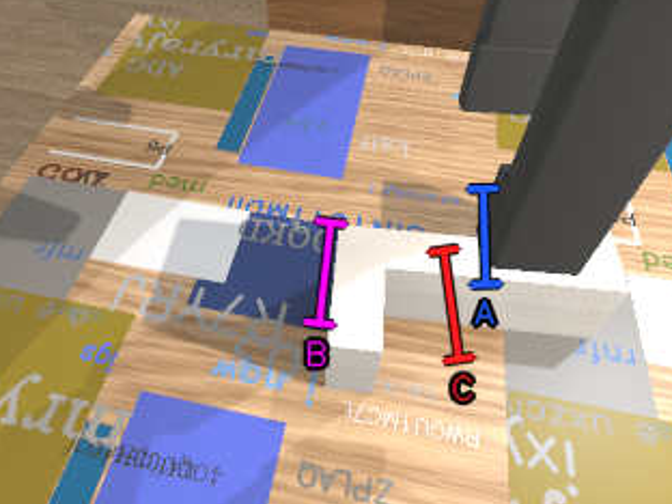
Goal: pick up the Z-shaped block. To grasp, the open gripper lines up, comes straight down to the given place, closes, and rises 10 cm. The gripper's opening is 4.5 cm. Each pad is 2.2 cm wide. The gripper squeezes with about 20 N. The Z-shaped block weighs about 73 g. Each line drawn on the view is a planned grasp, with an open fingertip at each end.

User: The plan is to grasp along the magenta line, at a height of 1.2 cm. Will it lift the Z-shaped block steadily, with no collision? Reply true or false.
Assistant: false
